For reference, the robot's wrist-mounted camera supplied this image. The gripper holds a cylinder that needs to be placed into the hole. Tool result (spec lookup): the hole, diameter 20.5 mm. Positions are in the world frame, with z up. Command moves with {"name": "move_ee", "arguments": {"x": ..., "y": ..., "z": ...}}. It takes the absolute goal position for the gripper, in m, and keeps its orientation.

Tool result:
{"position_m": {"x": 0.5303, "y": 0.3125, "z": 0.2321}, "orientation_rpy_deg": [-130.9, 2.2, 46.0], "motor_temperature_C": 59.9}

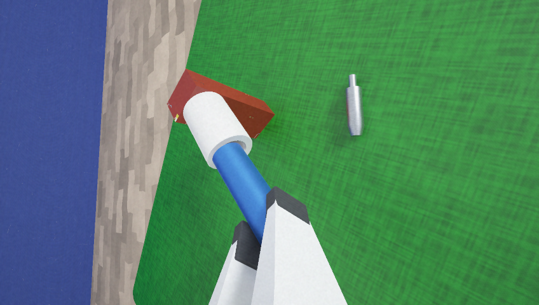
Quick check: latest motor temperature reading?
59.9 C
